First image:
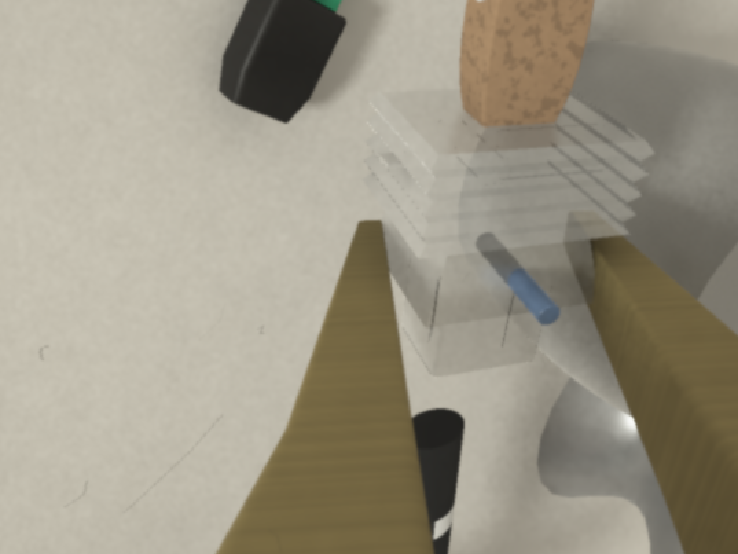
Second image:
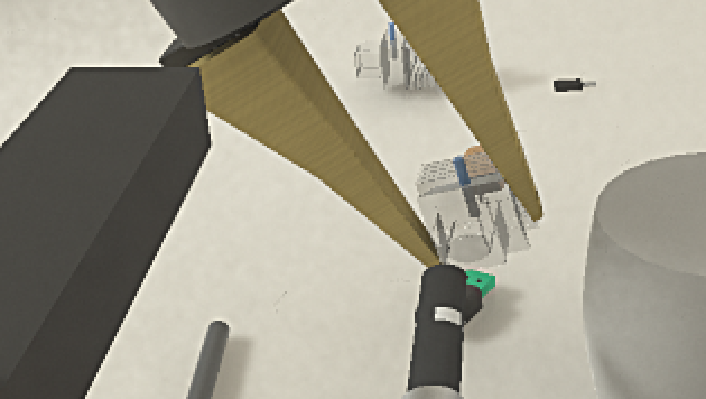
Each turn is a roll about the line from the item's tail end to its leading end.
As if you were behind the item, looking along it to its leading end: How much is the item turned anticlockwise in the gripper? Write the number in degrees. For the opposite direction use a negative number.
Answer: 16
